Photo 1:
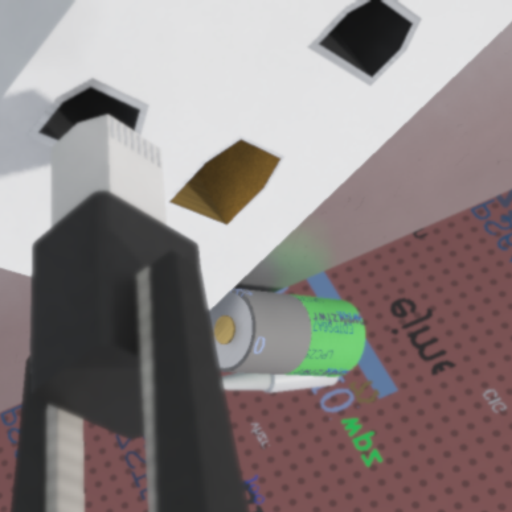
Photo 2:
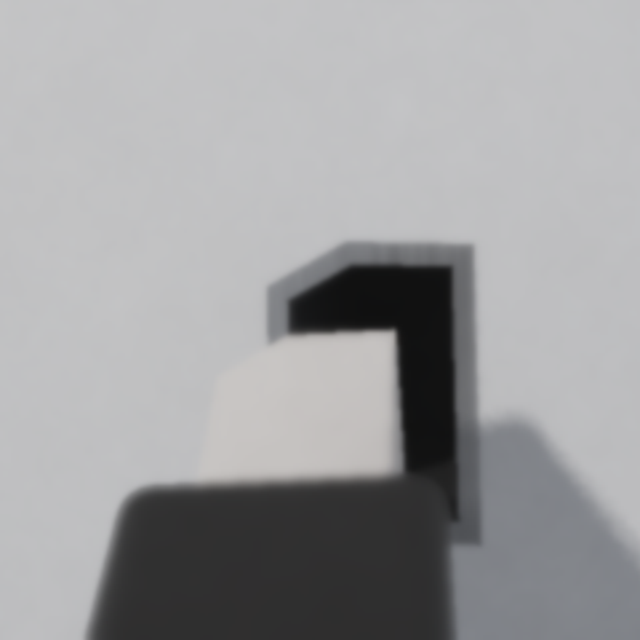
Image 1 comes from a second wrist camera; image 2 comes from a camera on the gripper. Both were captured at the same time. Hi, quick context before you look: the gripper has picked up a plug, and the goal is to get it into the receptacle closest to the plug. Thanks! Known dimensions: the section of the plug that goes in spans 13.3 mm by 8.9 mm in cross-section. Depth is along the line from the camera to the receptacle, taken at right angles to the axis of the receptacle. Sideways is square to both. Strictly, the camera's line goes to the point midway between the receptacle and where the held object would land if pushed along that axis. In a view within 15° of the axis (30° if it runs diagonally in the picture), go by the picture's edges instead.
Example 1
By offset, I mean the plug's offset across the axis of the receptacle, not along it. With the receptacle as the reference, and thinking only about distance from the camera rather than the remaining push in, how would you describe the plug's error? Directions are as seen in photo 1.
Closer to the camera than the target

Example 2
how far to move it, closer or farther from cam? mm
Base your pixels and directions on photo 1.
farther, 1.7 mm

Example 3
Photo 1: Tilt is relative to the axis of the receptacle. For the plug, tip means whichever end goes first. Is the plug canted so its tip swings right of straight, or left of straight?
Right
